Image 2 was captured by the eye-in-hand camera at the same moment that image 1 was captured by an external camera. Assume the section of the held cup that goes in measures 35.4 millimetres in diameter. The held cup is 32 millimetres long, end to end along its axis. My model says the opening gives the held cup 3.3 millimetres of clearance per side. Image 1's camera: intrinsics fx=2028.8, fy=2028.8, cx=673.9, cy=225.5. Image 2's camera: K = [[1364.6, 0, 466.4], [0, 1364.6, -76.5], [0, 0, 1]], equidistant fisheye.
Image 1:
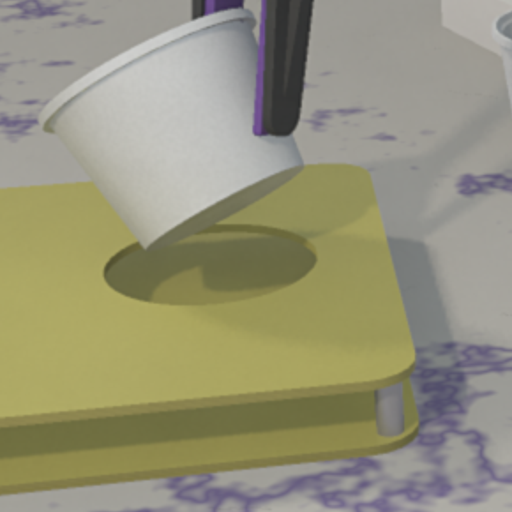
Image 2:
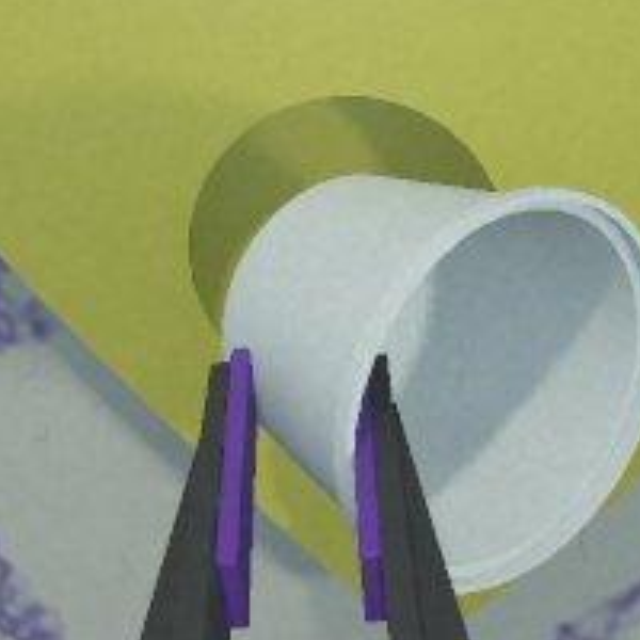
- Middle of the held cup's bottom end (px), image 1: x=226, y=208
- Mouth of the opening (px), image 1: x=211, y=262
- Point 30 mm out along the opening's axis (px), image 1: x=198, y=120
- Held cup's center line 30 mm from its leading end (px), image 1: x=152, y=76
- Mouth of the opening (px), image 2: x=348, y=251
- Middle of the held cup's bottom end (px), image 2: x=342, y=311
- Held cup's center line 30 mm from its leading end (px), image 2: x=506, y=392
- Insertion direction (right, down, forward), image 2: [-0.10, -0.07, 0.99]
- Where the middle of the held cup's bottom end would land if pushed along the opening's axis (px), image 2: x=341, y=284
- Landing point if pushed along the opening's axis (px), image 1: x=230, y=256
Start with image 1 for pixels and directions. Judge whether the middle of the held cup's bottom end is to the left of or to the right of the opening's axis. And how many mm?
Right, 4 mm
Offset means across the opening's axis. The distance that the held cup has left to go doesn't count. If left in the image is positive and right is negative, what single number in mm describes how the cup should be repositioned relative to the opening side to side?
+4 mm
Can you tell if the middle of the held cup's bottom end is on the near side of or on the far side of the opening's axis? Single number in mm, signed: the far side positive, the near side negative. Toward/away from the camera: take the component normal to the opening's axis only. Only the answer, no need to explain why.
3
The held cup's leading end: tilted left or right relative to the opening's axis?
Right
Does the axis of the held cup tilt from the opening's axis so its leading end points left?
No
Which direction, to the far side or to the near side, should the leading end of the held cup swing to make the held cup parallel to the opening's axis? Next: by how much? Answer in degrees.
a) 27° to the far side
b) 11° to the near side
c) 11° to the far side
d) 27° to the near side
a
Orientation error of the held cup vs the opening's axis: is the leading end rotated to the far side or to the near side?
Near side
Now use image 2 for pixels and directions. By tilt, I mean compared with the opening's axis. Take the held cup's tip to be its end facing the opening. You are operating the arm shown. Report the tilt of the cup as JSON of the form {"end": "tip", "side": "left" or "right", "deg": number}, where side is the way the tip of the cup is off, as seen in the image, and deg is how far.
{"end": "tip", "side": "left", "deg": 35}
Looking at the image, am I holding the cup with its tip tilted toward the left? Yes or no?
Yes
